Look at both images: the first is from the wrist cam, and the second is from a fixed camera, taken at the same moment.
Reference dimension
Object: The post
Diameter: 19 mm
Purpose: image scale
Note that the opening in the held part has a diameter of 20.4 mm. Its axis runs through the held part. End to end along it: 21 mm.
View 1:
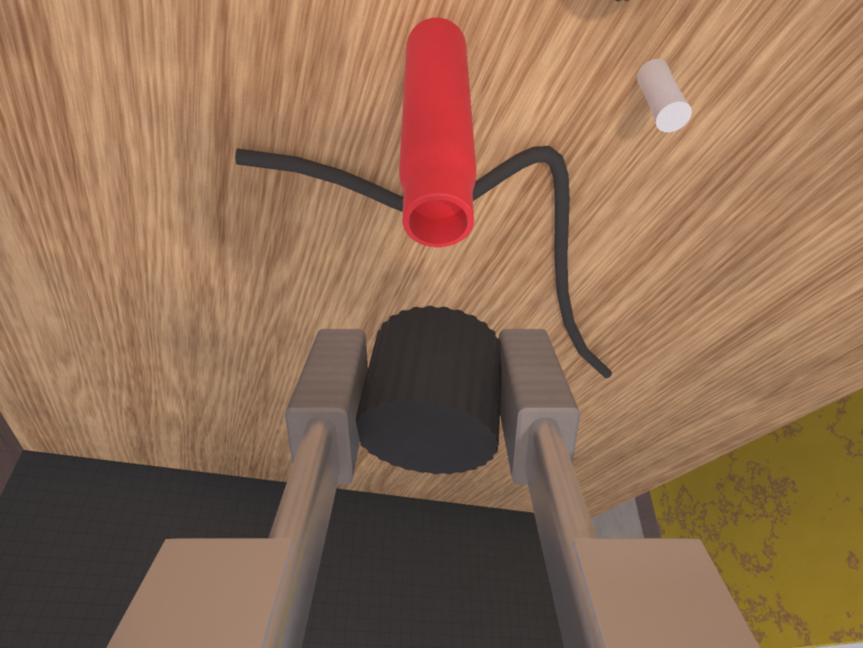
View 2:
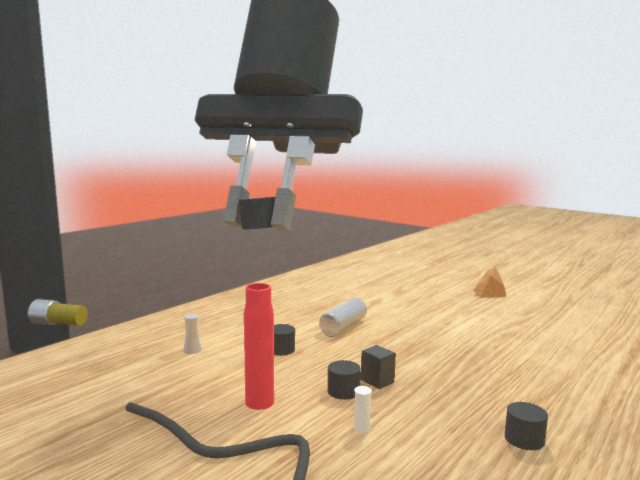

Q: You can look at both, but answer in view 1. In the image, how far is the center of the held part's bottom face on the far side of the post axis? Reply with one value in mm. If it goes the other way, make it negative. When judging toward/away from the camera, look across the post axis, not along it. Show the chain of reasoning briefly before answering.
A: View 1: leading end at (438,349), post at (438,222)
View 2: leading end at (260,227), post at (258,286)
Let g be the gap along the axis, d the offset away from view 1's camera, and s the offset to the right in view 1
s ≈ -0.2 mm
In view 1 it looks 25.7 mm out along the axis: 0.68 g + 0.74 d = 25.7
In view 2 it looks 42.7 mm out along the axis: 0.95 g - 0.27 d - 0.12 s = 42.7
Solving: g = 43.4 mm, d = -5.2 mm
Final answer: -5.2
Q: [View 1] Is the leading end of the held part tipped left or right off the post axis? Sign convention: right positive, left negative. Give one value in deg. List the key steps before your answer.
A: Leading end at (438,349)
20 mm back along its center line: (426,435)
If it were straight, that would be at (439,440)
The difference has a component of 13.5 px left
At about 5.47 px/mm, that's 13.5 / 5.47 = 2.5 mm
Its tail end leans asin(2.5 / 20) = 7° that way, so its leading end points right
Final answer: 7
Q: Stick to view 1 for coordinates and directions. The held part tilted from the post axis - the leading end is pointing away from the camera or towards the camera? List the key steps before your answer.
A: Leading end at (438,349)
20 mm back along its center line: (426,435)
If it were straight, that would be at (439,440)
The difference has a component of 3.8 px towards the camera
At about 2.31 px/mm, that's 3.8 / 2.31 = 1.6 mm
Its tail end leans asin(1.6 / 20) = 5° that way, so its leading end points away from the camera
Final answer: away
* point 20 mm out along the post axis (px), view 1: (438,280)
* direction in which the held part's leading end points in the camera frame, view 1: [0.12, -0.75, 0.65]
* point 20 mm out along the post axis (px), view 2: (258,260)
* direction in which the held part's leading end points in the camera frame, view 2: [0.08, 0.99, 0.10]
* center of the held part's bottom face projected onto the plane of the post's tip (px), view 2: (260,284)
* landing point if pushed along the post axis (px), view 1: (437,208)
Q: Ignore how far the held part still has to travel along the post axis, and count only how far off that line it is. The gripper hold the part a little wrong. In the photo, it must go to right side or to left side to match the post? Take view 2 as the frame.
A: Left side
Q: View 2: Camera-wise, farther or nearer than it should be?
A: Farther
